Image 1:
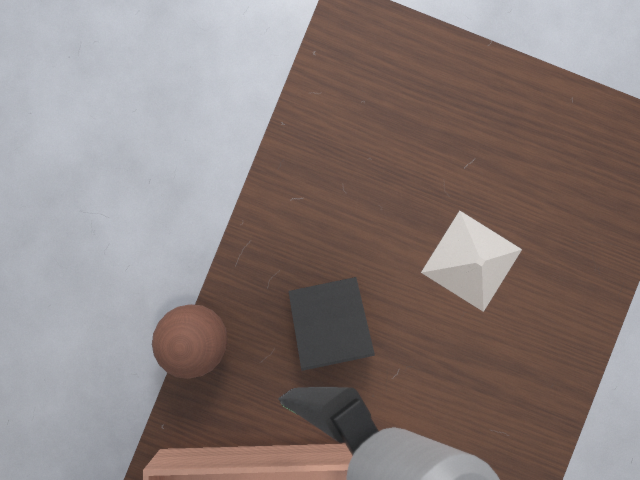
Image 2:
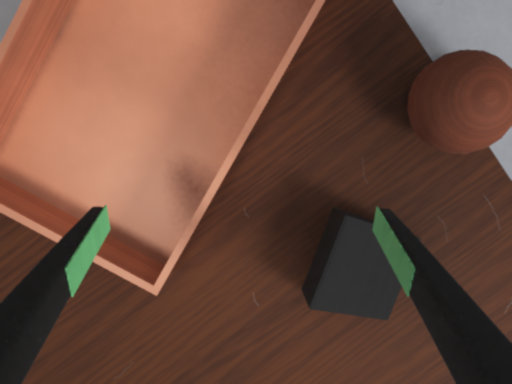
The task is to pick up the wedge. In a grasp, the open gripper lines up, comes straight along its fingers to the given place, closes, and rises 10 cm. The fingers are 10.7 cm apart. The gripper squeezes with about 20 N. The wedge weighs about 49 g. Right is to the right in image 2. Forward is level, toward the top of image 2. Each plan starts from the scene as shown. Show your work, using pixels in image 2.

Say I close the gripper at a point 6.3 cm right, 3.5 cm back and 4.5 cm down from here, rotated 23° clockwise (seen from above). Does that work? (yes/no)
Open fingertips: (270, 228) and (453, 306)
Their height above the table: 3.9 cm
Way in: clear.
Between the pads: nothing. They close 0.7 cm short of it.
Answer: no

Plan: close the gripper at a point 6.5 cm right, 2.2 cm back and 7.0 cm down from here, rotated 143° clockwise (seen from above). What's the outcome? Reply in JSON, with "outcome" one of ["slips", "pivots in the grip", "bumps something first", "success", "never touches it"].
Open fingertips: (280, 287) and (430, 179)
Their height above the table: 1.4 cm
Way in: clear.
The fingers overlap it by 2.0 cm from their tips.
They meet a corner or a slope.
That's too steep for friction to hold.
Answer: {"outcome": "slips"}
